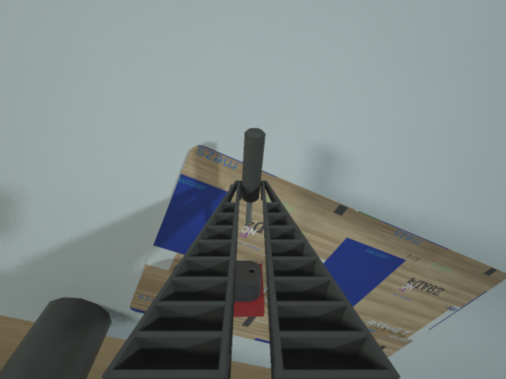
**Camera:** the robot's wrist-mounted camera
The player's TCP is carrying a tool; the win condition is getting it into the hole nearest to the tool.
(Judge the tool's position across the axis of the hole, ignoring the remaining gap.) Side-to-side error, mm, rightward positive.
-3.1 mm

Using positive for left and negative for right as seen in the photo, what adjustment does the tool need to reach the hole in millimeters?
-3.1 mm

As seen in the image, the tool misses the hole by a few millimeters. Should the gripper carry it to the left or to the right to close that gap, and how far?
To the right, 3.1 mm

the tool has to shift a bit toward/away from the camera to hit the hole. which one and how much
away, 3.7 mm

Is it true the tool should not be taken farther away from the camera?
No

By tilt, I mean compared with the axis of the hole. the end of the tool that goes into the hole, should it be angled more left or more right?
right

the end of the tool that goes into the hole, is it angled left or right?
left
